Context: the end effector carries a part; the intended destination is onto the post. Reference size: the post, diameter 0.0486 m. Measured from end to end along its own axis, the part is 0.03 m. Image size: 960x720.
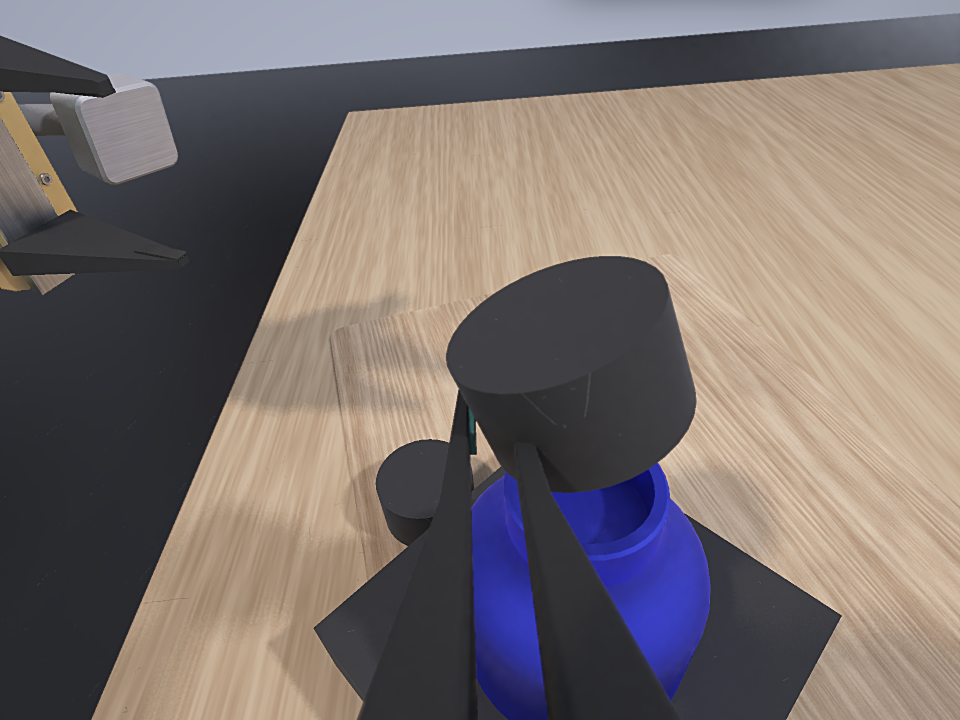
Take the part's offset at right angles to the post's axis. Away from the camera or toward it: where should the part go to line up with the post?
Away from it
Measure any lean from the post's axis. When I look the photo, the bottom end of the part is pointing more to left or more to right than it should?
right
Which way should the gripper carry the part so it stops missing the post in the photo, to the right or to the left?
It should carry it to the right.
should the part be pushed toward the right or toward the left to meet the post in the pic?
toward the right
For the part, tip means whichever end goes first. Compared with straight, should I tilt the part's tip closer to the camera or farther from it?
Farther from the camera.
